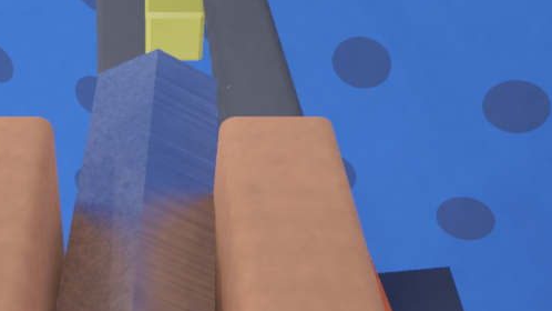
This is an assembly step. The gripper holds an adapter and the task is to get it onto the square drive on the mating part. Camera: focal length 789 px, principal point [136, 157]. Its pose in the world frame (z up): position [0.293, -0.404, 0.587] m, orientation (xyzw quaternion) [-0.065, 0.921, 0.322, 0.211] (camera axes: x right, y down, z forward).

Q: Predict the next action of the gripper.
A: Swing the adapter's back end 5° to the right, pivoting on its leading end. Twist it 30° anticlockwise, as seen from its back end. Shift the adapter 0.22 cm to the right. Then guide it straight on.
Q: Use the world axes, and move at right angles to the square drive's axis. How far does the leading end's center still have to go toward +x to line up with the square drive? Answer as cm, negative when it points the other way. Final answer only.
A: -0.20
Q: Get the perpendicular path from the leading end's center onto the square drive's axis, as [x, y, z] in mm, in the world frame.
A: [-2.0, -0.4, -0.9]
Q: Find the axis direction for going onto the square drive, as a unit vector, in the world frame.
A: [0.43, -0.07, -0.90]
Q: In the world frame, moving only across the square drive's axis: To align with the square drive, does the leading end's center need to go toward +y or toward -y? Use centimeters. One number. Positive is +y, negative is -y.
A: -0.04
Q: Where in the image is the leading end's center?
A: [157, 100]
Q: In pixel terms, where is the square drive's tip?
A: [175, 39]
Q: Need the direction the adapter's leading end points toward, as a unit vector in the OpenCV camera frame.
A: [0.08, -0.69, 0.72]
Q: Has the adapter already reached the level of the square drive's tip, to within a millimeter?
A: no
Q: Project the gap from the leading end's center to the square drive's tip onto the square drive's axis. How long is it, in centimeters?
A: 1.04 cm
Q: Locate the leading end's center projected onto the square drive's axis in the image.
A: [178, 97]
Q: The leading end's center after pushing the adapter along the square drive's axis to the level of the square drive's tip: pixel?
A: [155, 42]
